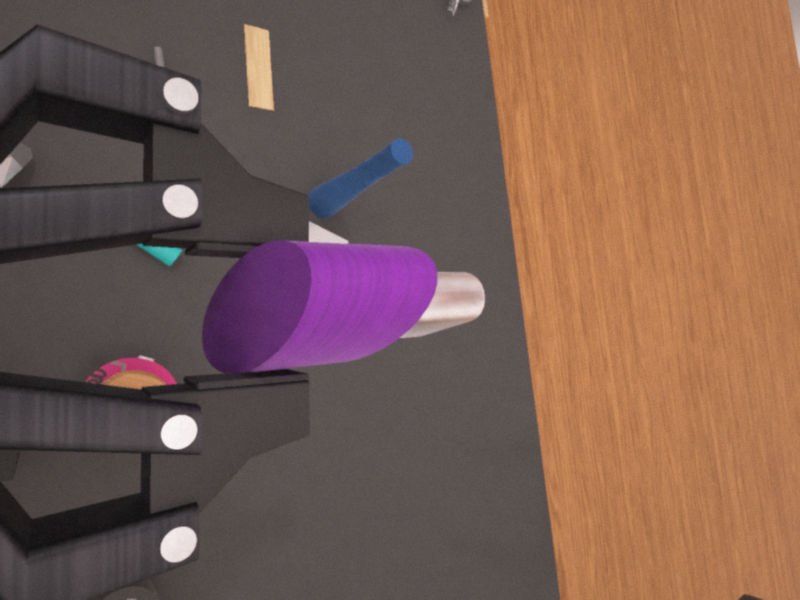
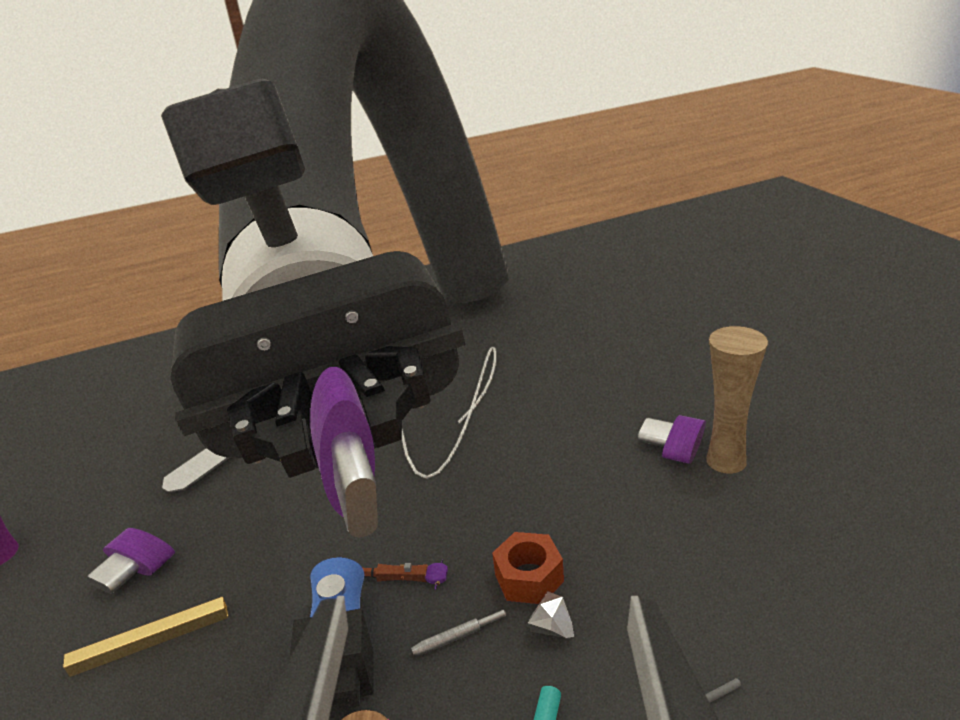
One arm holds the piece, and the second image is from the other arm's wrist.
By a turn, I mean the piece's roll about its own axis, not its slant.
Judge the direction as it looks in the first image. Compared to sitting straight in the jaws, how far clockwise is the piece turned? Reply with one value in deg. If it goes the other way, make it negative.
-12
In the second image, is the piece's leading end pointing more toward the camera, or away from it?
Toward
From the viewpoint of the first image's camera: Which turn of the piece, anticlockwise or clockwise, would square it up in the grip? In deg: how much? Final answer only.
Clockwise, 12°
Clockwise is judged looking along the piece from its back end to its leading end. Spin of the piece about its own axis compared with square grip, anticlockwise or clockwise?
Anticlockwise
